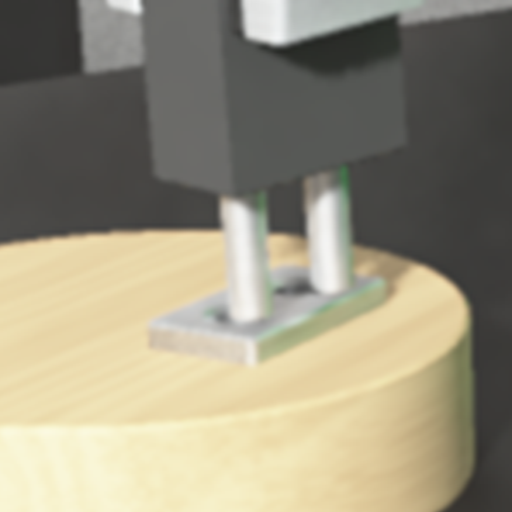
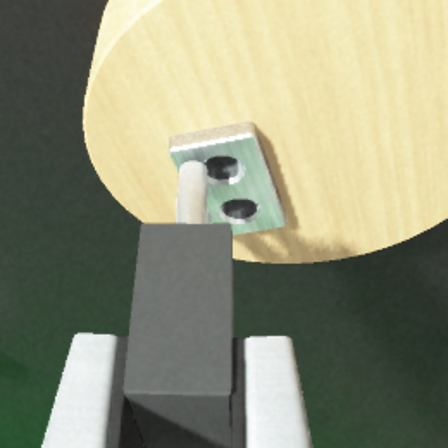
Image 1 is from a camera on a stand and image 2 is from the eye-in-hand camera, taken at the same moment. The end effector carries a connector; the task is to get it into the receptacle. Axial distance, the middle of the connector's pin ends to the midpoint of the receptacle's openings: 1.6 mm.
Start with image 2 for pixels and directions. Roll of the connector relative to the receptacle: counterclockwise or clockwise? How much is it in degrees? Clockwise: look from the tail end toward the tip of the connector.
clockwise, 14°

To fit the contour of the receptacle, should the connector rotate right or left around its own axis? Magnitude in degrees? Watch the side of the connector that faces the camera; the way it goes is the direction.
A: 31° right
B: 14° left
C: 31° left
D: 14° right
B

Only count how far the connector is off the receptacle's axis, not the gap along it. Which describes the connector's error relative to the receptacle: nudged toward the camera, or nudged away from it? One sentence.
It's nudged toward the camera.

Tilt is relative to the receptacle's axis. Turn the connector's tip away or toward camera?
toward

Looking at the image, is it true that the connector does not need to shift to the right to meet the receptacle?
No

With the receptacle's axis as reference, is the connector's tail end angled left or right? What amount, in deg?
left, 1°
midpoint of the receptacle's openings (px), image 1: (269, 299)
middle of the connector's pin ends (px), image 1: (293, 299)
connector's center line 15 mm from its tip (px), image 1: (283, 171)
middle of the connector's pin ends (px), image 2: (195, 194)
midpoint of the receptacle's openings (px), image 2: (231, 192)
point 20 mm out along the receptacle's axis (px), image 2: (232, 291)
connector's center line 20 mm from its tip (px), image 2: (190, 292)
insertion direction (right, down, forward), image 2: [-0.01, -0.66, 0.75]
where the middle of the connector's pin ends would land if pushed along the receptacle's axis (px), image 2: (195, 186)
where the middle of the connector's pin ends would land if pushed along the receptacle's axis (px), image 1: (293, 312)
